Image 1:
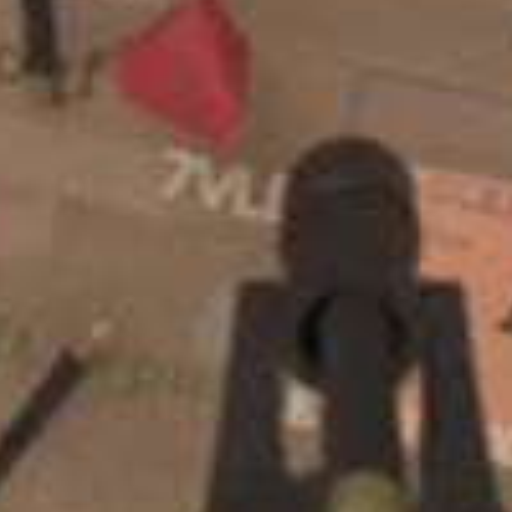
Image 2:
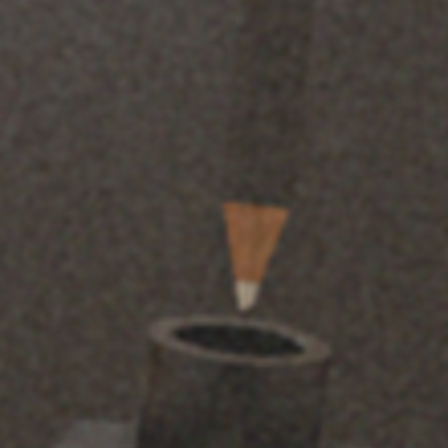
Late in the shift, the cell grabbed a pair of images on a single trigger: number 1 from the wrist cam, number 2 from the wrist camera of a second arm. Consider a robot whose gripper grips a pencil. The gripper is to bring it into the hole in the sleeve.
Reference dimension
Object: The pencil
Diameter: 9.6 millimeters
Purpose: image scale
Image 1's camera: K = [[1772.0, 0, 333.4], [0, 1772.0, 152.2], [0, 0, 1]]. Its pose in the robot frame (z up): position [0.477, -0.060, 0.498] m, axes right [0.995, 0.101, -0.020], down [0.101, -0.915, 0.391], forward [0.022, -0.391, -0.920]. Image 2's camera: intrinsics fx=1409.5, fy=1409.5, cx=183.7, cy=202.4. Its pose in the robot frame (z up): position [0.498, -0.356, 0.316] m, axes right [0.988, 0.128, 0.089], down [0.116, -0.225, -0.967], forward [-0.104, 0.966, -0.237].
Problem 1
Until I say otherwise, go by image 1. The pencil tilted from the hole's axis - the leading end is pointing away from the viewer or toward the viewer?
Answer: Away
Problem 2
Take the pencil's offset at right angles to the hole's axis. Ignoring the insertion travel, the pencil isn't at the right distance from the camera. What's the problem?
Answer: It's too close to the camera.
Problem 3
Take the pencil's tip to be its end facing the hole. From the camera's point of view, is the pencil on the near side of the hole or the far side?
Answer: The near side.
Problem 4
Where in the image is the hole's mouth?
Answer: [351, 338]
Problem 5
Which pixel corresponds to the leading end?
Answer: [355, 296]
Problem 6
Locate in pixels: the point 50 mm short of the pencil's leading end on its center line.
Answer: [360, 395]
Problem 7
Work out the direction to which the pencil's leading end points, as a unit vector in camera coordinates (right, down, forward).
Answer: [0.00, -0.16, 0.99]
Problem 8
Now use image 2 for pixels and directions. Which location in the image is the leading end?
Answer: [244, 308]
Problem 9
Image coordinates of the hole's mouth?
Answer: [239, 339]
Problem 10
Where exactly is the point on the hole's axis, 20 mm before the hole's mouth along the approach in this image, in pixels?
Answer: [257, 178]
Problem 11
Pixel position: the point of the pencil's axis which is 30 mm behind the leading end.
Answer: [270, 74]
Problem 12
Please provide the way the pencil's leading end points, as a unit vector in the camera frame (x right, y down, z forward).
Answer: [-0.11, 0.99, 0.00]
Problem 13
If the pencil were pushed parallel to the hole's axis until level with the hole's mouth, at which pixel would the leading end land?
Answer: [242, 325]
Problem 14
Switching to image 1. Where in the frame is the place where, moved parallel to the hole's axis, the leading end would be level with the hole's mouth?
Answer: [355, 290]
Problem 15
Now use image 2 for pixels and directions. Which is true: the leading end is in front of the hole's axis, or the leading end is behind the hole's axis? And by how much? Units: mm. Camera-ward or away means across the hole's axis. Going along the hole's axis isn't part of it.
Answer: Behind, 7.8 mm
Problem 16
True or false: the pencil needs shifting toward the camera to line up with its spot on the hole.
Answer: True
